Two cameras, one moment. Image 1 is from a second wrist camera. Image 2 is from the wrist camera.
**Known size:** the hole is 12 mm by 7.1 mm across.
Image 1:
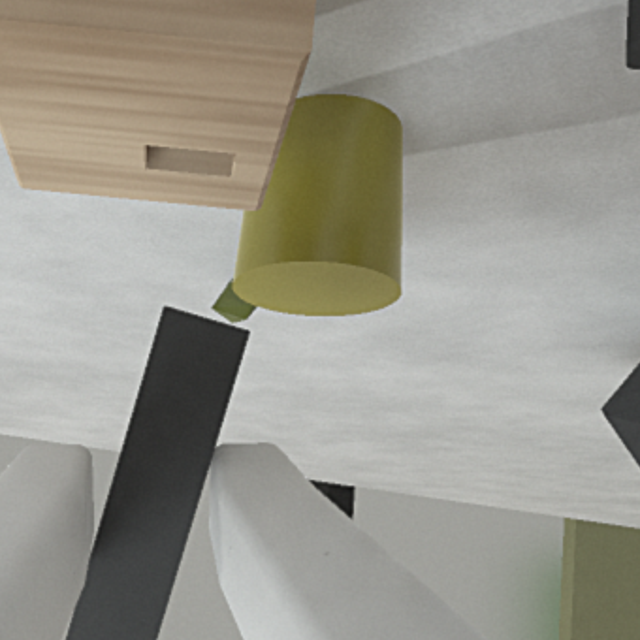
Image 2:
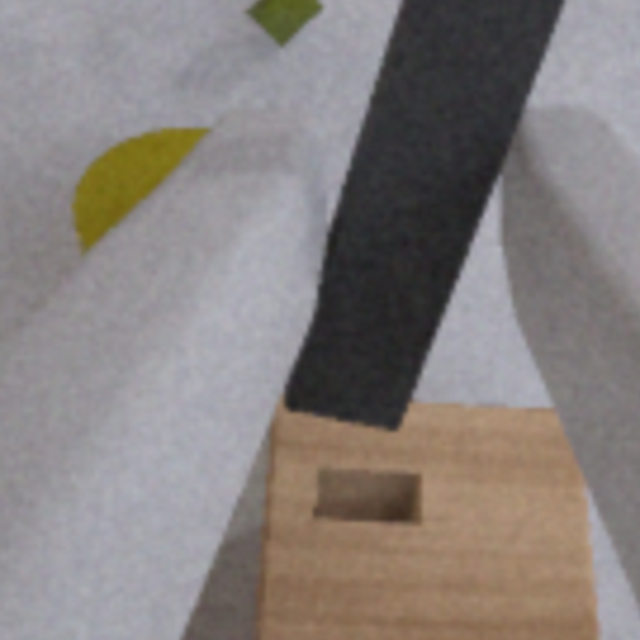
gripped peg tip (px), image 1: (206, 320)
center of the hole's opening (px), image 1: (189, 162)
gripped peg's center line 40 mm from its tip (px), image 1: (120, 609)
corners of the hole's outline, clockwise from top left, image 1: (146, 146), (235, 154), (230, 178), (146, 170)
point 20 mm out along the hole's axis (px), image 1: (175, 303)
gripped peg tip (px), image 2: (340, 400)
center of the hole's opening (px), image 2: (367, 494)
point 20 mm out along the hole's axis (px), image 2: (380, 389)
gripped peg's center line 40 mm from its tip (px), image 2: (464, 47)
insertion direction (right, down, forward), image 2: [-0.10, 0.75, 0.65]
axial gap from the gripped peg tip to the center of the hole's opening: 2.3 cm
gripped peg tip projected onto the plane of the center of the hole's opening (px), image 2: (329, 522)
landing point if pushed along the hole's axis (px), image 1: (222, 151)
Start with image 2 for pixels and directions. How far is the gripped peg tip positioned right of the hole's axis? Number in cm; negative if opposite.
-0.4
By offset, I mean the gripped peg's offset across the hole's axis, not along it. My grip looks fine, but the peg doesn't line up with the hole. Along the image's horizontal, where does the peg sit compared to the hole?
To the left of it.
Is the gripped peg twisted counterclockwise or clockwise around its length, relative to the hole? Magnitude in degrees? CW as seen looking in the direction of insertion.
0°
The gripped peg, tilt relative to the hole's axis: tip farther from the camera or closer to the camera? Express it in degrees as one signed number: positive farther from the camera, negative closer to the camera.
-12
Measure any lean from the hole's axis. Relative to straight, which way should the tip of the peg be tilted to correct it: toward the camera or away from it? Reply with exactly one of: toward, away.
away
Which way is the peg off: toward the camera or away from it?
Toward the camera, 4 mm.
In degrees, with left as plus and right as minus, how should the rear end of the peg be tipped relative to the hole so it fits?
+10°
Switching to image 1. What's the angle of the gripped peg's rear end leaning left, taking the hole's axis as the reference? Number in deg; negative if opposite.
11
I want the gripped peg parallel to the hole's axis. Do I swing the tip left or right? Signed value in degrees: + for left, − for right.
11
